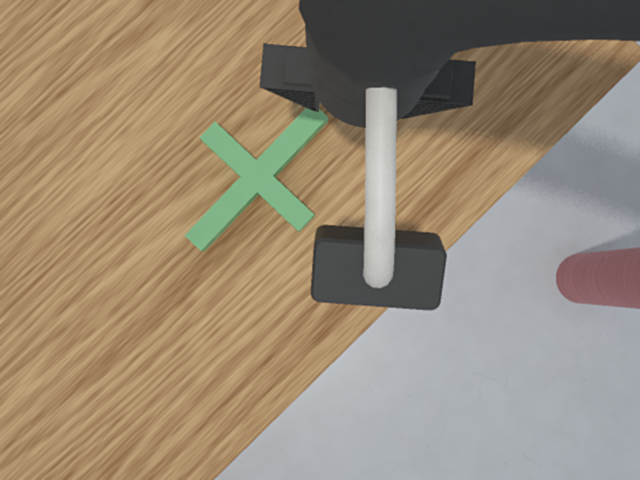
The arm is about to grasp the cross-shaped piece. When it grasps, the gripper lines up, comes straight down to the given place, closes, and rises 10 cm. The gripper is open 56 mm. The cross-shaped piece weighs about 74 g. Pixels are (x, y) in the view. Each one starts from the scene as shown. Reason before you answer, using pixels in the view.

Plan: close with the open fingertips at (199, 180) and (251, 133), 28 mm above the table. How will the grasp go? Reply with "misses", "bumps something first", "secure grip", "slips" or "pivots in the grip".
Way in: clear.
Between the pads: nothing. They close 9 mm short of it.
Answer: misses

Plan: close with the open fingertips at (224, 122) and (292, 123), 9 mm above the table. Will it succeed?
Way in: a finger hits the cross-shaped piece at (296, 118).
Answer: No
